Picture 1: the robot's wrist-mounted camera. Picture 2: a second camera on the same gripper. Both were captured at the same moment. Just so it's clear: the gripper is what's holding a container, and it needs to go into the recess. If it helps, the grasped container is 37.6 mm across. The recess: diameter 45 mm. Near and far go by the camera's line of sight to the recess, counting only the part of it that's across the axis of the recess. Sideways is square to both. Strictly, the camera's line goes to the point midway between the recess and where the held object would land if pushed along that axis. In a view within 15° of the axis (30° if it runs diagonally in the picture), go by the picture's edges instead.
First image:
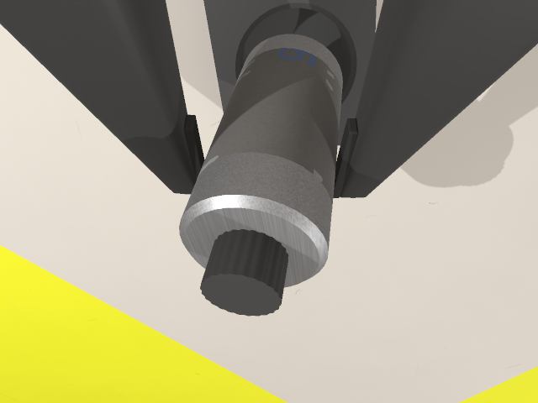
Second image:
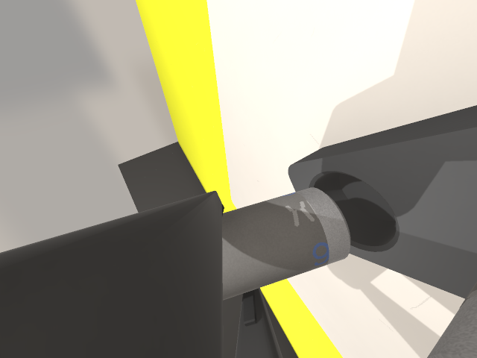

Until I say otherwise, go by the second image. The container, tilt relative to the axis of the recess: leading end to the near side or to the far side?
near side

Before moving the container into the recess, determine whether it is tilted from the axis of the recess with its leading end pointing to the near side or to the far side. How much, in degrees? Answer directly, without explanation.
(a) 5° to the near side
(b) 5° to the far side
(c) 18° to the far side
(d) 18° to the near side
a

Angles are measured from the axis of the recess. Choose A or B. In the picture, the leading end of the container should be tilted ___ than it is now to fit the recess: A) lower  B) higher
B

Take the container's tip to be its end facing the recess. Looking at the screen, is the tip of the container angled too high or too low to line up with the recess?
Too low

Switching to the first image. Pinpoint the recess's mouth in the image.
(295, 69)

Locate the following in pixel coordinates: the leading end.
(292, 80)

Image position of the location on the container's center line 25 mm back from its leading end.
(282, 120)

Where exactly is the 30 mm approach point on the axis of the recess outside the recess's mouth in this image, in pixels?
(299, 93)

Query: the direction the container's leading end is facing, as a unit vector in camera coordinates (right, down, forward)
[0.17, -0.74, 0.66]

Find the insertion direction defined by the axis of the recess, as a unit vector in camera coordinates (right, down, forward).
[0.01, -0.55, 0.84]

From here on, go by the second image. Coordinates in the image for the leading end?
(325, 220)

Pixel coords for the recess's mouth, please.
(344, 211)

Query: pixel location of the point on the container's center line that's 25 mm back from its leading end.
(281, 234)

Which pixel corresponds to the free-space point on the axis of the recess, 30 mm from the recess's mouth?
(304, 240)

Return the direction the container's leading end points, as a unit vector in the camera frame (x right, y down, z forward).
[0.96, -0.26, 0.09]

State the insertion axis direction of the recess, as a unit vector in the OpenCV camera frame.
[0.84, -0.44, 0.31]

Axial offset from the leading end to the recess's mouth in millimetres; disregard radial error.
13.7 mm

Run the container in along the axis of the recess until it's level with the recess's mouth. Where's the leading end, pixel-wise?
(342, 208)

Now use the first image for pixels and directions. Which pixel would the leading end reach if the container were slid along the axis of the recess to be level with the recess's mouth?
(291, 70)

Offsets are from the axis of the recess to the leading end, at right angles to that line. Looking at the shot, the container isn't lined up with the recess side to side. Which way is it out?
Left

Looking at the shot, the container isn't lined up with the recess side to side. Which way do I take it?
Right
